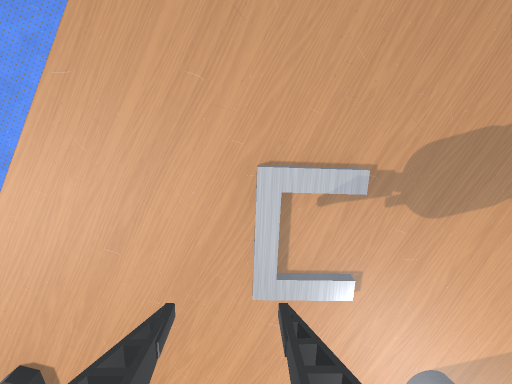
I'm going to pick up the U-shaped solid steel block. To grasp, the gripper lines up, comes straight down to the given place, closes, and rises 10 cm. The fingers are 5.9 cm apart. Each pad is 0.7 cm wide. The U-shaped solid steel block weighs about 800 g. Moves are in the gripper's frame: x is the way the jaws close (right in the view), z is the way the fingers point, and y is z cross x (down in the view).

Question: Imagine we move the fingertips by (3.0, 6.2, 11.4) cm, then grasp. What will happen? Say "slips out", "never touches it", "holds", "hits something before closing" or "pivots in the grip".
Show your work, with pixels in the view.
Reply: Open fingertips: (236, 289) and (291, 289)
Their height above the table: 0.8 cm
Way in: a finger hits the U-shaped solid steel block at (292, 296).
Answer: hits something before closing

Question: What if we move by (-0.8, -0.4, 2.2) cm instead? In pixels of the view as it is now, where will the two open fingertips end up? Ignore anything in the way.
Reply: (172, 281) and (262, 281)

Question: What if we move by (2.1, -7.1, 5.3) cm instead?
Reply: (220, 174) and (302, 175)

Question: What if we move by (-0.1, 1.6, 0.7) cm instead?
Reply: (178, 325) and (274, 325)

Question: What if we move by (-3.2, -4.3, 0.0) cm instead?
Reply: (110, 239) and (221, 240)

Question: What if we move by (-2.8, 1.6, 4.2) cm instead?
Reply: (153, 292) and (233, 292)

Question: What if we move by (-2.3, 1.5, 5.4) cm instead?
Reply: (165, 281) and (240, 281)

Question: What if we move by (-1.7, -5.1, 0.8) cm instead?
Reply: (144, 220) and (250, 222)

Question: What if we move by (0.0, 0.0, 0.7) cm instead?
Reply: (178, 302) and (276, 302)
